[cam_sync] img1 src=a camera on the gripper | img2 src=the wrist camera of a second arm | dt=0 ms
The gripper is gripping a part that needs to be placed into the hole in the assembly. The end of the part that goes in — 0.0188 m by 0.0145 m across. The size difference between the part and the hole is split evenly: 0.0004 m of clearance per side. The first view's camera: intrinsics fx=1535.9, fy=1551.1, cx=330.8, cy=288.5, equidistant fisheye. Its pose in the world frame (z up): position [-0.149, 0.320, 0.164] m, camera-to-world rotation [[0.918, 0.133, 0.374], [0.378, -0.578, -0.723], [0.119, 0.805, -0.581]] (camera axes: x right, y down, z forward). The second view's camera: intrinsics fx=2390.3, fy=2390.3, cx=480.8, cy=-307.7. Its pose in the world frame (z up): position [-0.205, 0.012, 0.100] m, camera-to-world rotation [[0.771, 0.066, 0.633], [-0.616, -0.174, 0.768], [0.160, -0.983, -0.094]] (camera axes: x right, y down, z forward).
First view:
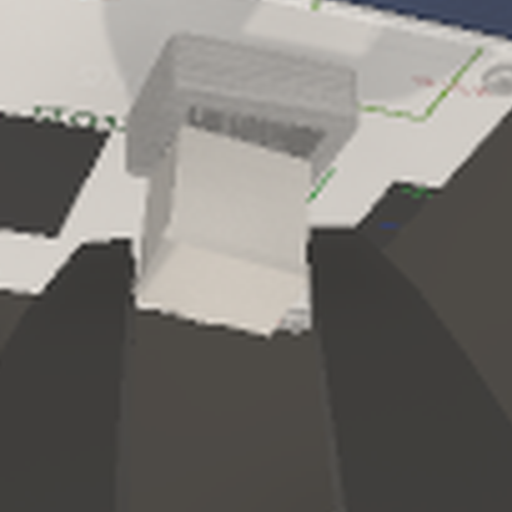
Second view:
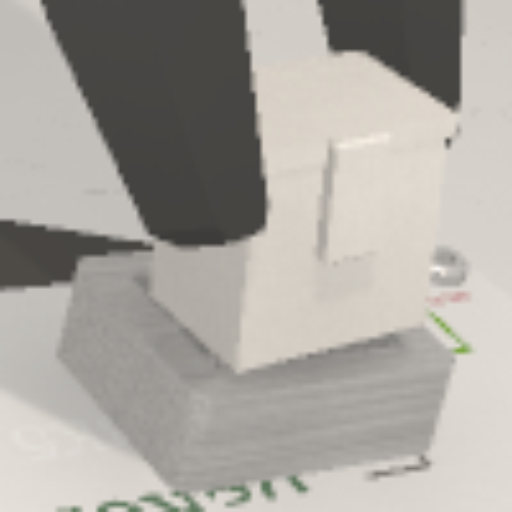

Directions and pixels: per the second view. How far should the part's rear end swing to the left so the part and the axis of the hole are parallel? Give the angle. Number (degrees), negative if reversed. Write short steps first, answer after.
Leading end at [287, 312]
10 mm back along its center line: [298, 204]
If it were straight, that would be at [315, 207]
The difference has a component of 17.6 px to the left
At about 11.81 px/mm, that's 17.6 / 11.81 = 1.5 mm
Its rear end leans asin(1.5 / 10) = 9° that way, so its leading end points to the right
=> -9
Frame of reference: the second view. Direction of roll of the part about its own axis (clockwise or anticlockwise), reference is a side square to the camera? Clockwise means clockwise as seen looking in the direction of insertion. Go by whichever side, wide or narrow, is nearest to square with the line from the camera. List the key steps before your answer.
Across its leading end, its midline runs from [191, 335] to [378, 289]
Square to the camera, that would run from [177, 302] to [397, 321]
So it's rolled about 35° anticlockwise
=> Anticlockwise
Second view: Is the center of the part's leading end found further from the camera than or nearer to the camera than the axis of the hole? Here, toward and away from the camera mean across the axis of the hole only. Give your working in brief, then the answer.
The second view: leading end at [287, 312], hole at [267, 310]
The first view: leading end at [228, 171], hole at [240, 148]
Let g be the gap along the axis, d the offset away from the second view's camera, and s the offset to the right in the second view
s ≈ 1.7 mm
In the second view it looks 0.3 mm out along the axis: 0.89 g + 0.46 d = 0.3
In the first view it looks -1.8 mm across the axis (right is positive): 0.87 d + 0.49 s = -1.8
Solving: g = 1.9 mm, d = -3.0 mm
=> Nearer
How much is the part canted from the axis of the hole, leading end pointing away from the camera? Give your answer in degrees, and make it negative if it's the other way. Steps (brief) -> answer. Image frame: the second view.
Leading end at [287, 312]
10 mm back along its center line: [298, 204]
If it were straight, that would be at [315, 207]
The difference has a component of 0.9 px nearer to the camera
At about 5.11 px/mm, that's 0.9 / 5.11 = 0.2 mm
Its rear end leans asin(0.2 / 10) = 1° that way, so its leading end points further from the camera
=> 1
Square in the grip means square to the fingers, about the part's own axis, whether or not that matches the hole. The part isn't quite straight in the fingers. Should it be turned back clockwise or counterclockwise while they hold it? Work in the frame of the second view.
It should be turned back counterclockwise, 23 degrees.
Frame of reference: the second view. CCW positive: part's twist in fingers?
-23°
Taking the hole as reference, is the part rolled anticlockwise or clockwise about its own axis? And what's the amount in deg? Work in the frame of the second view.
0°
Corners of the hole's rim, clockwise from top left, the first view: [190, 106], [327, 131], [286, 187], [155, 165]
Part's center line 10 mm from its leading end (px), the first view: [223, 230]
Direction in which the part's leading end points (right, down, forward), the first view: [0.03, -0.82, 0.57]
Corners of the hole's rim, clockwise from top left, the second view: [128, 275], [312, 257], [405, 344], [216, 370]
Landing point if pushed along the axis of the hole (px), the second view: [282, 331]
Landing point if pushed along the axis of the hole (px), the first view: [228, 160]
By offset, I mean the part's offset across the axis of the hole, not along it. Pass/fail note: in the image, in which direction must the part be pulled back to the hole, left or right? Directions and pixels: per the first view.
Right
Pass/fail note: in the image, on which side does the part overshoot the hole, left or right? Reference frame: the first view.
Left
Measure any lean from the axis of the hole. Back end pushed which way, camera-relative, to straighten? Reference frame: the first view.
Away from the camera.
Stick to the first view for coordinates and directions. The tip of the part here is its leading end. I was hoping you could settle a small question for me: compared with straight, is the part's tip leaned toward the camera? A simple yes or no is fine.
No
